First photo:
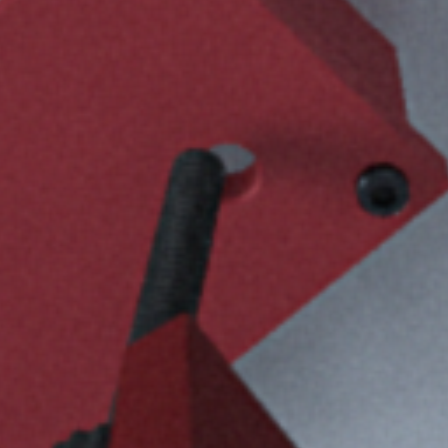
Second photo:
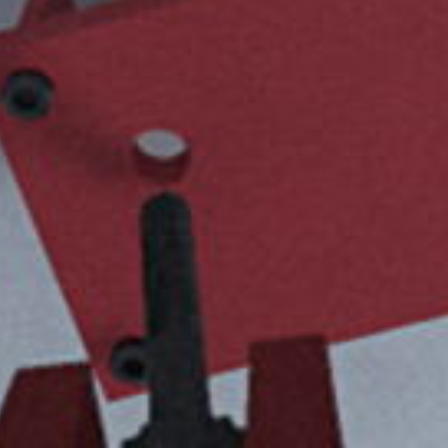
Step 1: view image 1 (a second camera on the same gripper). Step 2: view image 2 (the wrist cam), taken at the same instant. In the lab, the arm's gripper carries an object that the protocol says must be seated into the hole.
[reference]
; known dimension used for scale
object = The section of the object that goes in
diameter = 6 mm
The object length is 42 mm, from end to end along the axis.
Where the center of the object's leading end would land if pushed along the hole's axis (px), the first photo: (200, 146)
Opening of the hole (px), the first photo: (227, 174)
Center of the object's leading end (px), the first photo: (199, 169)
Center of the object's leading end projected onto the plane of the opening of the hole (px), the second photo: (168, 191)
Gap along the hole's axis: 0.38 cm

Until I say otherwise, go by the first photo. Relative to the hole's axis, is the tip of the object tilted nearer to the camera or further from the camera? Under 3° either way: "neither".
Nearer
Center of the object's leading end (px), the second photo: (165, 213)
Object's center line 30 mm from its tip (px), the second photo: (180, 416)
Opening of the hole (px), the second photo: (158, 158)

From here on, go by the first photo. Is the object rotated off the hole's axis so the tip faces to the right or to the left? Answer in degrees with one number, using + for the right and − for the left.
6.6
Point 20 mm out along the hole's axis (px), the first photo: (223, 305)

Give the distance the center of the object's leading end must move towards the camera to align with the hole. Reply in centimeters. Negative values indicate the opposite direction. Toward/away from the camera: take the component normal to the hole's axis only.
-0.32

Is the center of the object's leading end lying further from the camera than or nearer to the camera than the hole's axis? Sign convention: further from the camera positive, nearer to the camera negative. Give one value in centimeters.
-0.32
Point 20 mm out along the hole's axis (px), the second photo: (136, 281)

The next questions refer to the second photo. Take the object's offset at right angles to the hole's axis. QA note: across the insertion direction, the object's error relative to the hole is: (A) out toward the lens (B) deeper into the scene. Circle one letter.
B

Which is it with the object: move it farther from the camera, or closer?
Move it closer to the camera, 4.1 mm.

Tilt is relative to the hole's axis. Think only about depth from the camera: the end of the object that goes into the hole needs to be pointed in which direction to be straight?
Toward the camera
